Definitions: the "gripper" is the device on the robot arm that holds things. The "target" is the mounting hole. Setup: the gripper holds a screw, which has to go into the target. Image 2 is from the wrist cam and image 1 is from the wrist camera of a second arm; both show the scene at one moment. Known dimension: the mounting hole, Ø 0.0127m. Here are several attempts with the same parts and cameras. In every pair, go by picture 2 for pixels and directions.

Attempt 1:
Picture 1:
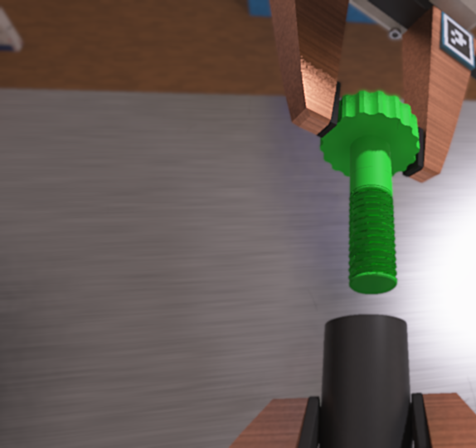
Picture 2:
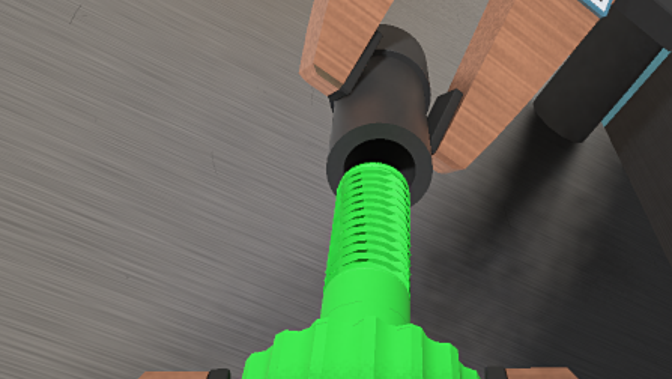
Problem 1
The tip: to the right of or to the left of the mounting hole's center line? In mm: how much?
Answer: left, 0.9 mm

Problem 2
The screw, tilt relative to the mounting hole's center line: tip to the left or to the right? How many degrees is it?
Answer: right, 2°

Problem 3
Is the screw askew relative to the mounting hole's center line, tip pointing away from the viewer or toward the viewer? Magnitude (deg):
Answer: toward, 3°

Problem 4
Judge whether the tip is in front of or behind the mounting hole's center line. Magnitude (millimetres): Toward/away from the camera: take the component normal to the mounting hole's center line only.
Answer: in front, 1.6 mm
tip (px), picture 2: (373, 191)
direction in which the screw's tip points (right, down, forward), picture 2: [0.00, -0.42, 0.91]

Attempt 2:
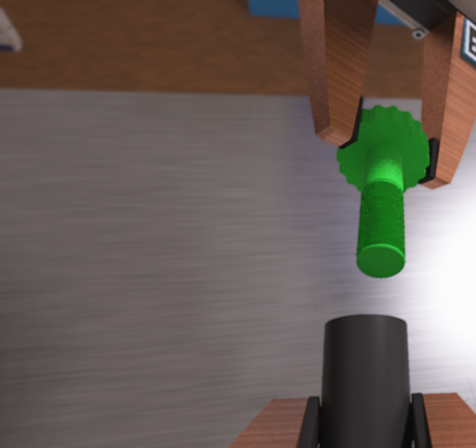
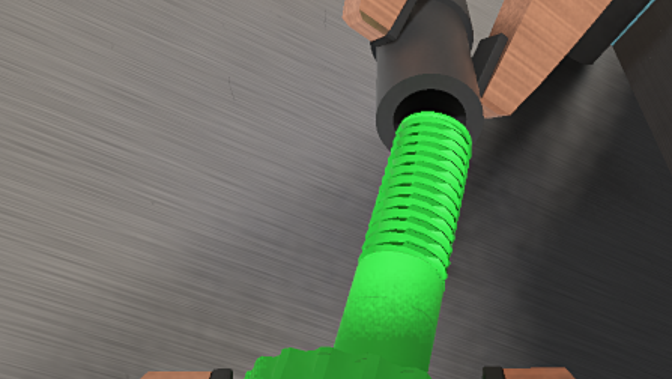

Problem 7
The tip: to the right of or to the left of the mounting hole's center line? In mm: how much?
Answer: right, 0.6 mm

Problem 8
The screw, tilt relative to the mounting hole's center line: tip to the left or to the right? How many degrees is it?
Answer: right, 15°

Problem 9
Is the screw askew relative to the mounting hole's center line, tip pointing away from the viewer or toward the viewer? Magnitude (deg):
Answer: toward, 13°

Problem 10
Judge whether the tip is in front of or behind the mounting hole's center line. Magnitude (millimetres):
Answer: in front, 5.6 mm
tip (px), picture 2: (435, 137)
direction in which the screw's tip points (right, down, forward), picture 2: [0.21, -0.66, 0.73]

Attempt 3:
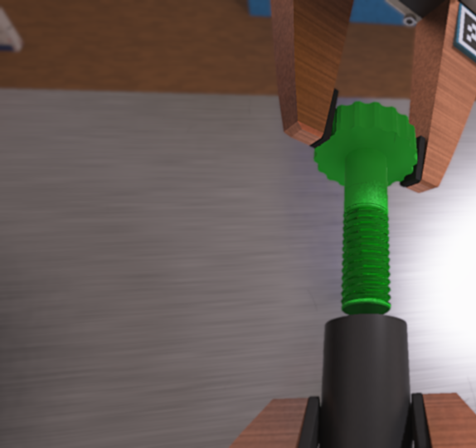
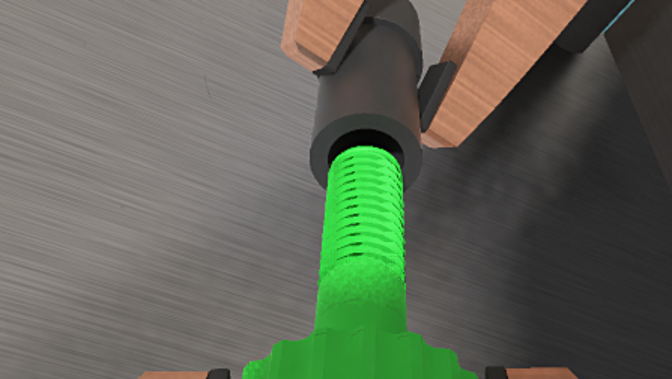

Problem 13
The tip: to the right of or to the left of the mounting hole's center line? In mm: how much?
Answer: 0.0 mm

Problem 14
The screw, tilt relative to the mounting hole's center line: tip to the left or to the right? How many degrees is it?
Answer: 0°

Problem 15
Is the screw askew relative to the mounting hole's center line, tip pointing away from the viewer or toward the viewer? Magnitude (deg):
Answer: 0°

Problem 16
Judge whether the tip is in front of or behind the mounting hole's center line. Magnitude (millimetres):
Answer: 0.0 mm
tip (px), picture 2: (365, 174)
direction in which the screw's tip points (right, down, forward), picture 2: [-0.03, -0.50, 0.87]

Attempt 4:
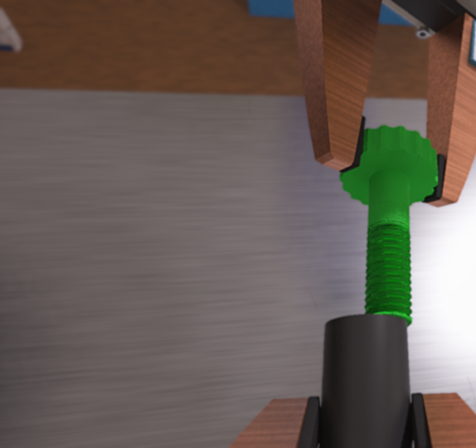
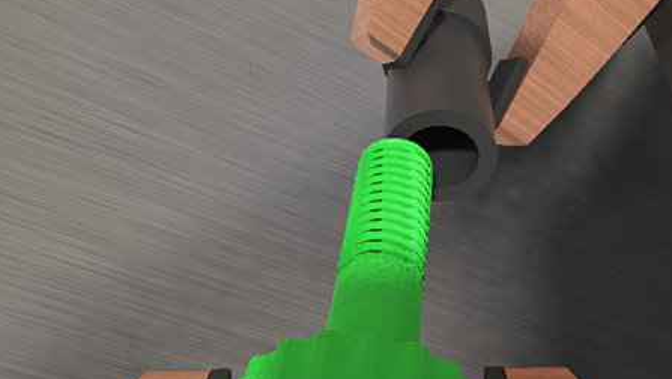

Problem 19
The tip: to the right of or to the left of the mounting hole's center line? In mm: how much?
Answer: left, 7.0 mm

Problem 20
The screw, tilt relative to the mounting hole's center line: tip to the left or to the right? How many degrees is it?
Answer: right, 4°

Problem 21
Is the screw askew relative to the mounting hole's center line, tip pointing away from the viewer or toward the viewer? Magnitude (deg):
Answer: toward, 1°

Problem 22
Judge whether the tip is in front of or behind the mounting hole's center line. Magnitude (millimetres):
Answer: behind, 0.4 mm
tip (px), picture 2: (396, 165)
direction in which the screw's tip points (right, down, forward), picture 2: [0.08, -0.54, 0.84]
